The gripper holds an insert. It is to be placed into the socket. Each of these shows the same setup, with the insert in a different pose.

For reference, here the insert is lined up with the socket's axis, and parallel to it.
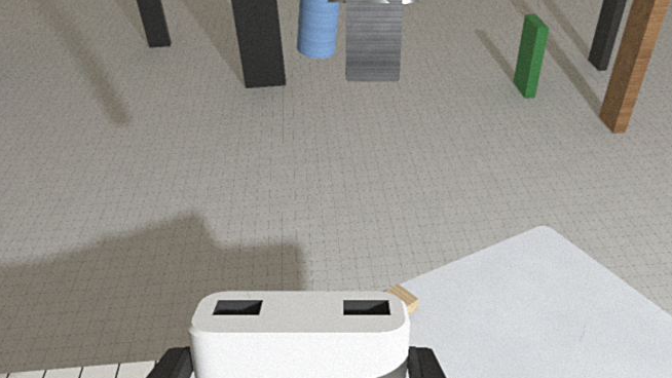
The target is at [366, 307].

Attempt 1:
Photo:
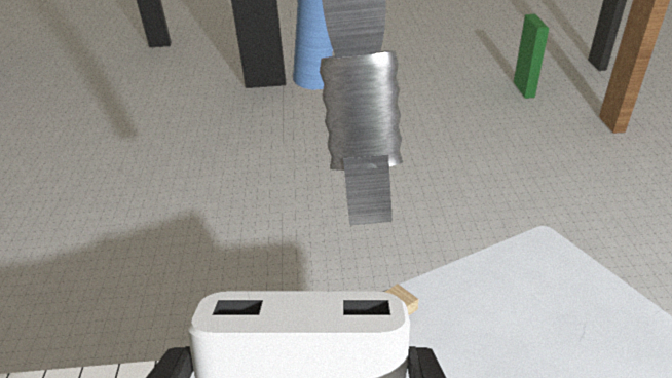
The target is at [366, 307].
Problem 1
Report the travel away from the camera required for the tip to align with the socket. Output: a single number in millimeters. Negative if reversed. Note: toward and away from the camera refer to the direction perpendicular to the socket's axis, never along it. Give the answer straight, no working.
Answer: -13.9
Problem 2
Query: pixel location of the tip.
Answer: [370, 219]
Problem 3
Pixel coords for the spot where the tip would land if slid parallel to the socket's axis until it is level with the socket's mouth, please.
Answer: [368, 282]

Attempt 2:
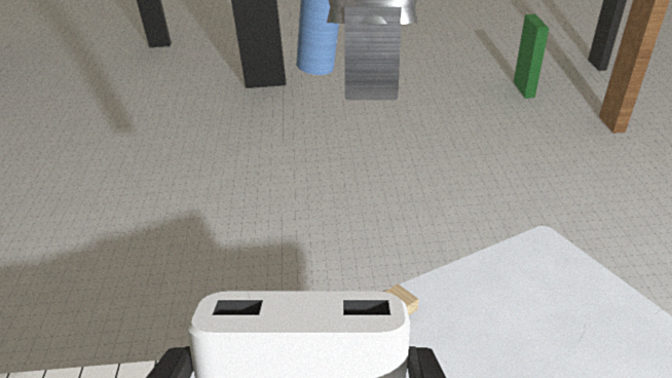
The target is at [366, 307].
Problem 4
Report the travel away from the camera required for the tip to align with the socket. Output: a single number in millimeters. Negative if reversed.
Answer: 0.1
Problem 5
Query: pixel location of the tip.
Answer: [370, 97]
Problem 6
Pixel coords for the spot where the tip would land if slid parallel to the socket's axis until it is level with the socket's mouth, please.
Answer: [366, 307]

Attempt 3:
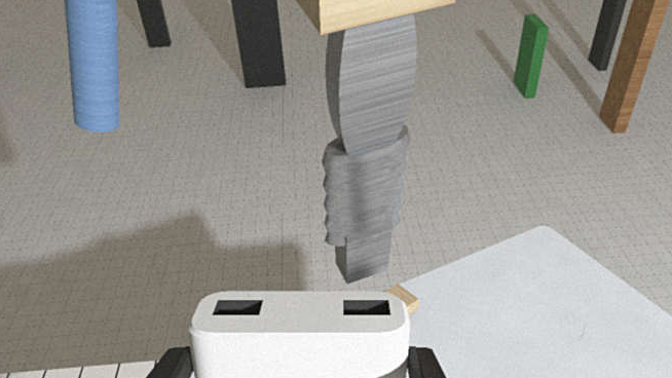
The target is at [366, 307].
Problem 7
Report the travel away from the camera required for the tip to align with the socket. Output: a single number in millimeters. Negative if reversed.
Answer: -0.2
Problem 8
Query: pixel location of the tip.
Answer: [361, 267]
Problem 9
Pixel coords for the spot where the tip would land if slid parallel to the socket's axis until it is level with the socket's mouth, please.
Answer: [360, 306]

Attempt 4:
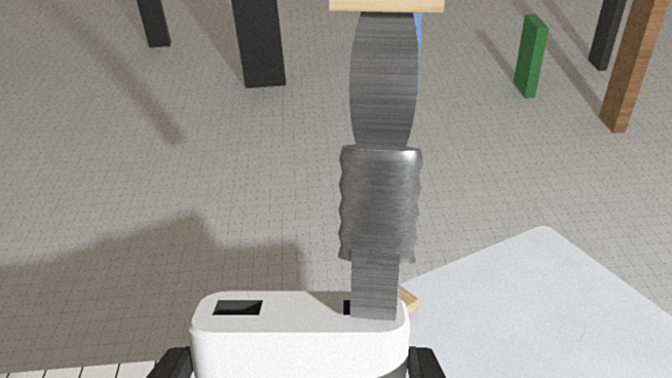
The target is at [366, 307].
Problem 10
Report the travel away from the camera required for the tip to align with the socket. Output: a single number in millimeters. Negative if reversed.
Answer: 4.7
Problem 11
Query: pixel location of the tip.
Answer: [374, 312]
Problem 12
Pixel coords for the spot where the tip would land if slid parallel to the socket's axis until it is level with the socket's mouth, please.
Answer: [373, 317]

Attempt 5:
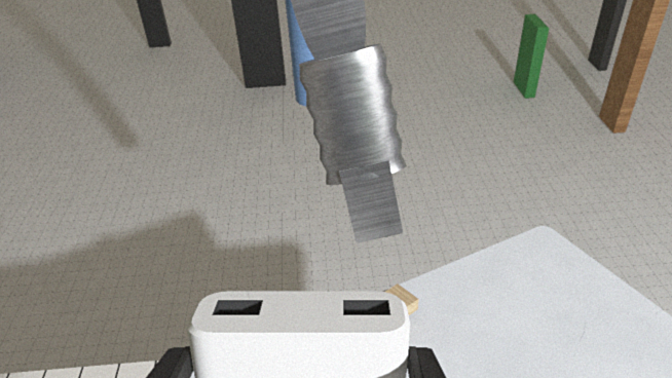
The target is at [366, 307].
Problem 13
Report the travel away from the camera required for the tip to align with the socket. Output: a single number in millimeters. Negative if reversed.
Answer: 1.2
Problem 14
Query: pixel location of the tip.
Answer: [378, 232]
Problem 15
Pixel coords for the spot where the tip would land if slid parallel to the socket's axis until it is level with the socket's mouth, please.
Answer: [376, 310]

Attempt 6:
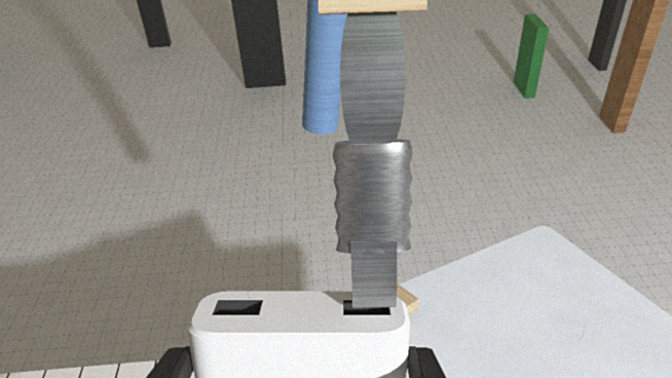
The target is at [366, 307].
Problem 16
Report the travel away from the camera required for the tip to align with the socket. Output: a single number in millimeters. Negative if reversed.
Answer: -1.0
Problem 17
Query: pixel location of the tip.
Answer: [373, 301]
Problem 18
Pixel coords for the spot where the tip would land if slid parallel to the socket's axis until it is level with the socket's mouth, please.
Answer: [373, 305]

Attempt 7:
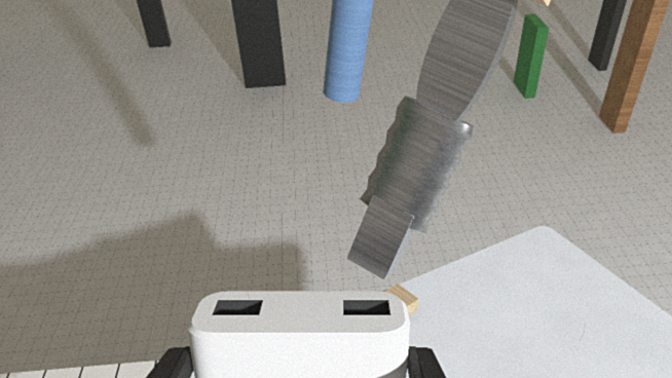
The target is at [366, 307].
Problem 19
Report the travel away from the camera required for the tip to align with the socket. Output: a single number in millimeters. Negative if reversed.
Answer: -2.4
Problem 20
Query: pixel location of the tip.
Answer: [370, 266]
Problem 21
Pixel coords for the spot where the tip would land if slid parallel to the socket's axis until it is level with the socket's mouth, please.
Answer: [369, 302]
